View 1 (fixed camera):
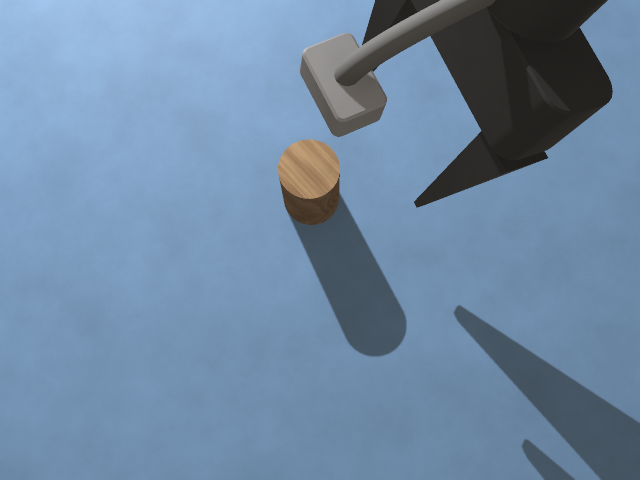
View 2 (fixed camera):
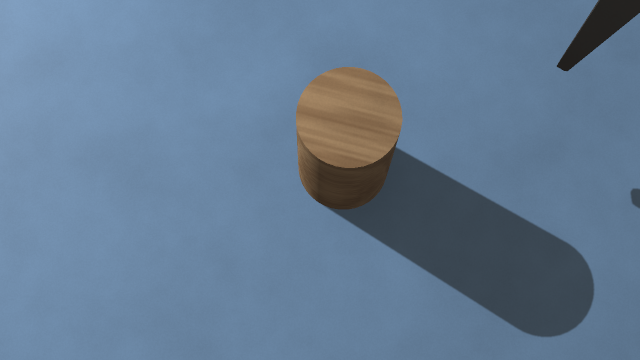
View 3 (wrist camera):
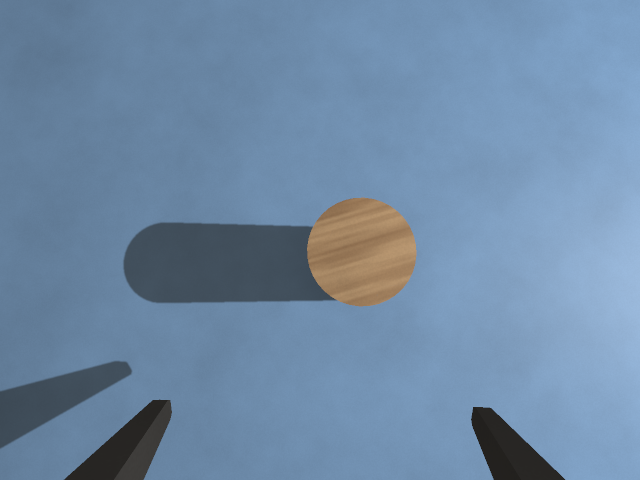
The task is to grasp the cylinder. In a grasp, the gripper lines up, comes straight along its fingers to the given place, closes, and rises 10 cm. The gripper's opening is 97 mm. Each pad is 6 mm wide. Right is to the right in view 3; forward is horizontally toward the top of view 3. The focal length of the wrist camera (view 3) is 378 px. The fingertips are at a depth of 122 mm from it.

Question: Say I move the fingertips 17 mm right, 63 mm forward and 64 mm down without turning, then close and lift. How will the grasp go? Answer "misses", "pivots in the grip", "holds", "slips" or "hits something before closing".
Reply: holds
